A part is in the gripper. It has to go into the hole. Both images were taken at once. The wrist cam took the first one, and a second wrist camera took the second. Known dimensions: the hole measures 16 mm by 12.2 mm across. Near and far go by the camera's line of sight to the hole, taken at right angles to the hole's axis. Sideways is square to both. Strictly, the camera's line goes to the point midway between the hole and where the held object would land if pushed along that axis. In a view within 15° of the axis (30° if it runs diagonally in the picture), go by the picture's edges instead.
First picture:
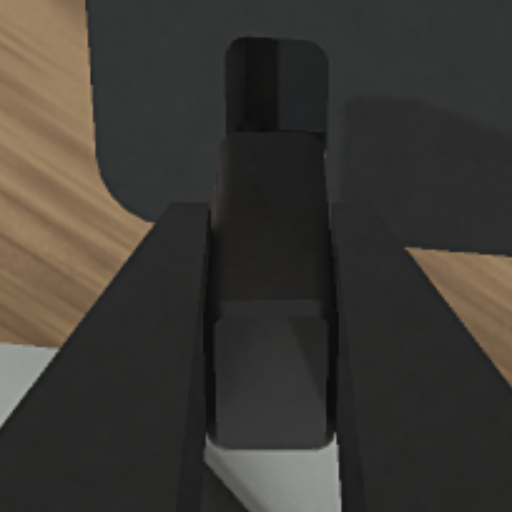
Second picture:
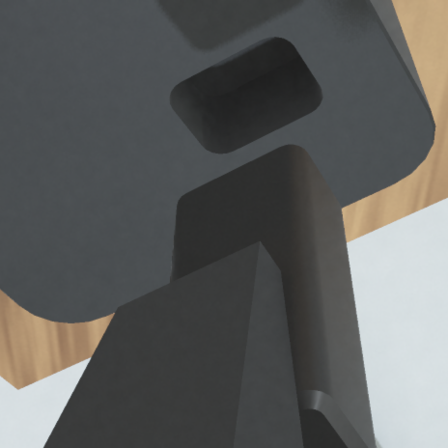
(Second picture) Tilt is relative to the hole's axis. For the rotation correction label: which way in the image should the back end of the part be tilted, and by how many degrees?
Right, 3.8°
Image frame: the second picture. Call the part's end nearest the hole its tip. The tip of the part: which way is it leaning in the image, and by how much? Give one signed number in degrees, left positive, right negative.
-3.8°
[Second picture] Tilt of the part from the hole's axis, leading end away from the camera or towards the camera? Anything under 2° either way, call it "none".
Away
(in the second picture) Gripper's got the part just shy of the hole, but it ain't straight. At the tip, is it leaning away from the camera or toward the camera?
Away
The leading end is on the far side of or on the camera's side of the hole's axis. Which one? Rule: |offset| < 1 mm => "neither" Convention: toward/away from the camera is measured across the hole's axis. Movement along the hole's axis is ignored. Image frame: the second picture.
Camera's side
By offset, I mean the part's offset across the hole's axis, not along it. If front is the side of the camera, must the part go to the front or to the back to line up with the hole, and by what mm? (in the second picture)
To the back, 3.9 mm.
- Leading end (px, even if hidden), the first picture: x=270, y=193
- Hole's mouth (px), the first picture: x=276, y=103
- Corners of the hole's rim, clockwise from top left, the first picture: x=224, y=35, x=329, y=41, x=326, y=170, x=226, y=162
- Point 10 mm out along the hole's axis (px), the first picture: x=258, y=135
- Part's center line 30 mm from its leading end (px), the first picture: x=271, y=352
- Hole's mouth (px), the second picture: x=246, y=98
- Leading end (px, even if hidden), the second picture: x=259, y=205
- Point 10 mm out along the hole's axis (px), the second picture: x=255, y=154
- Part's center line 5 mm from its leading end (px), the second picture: x=260, y=234
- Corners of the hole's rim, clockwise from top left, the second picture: x=159, y=93, x=282, y=28, x=331, y=103, x=214, y=160
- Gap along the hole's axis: 22.2 mm
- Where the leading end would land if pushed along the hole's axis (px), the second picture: x=239, y=71
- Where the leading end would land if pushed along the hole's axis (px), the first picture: x=307, y=115
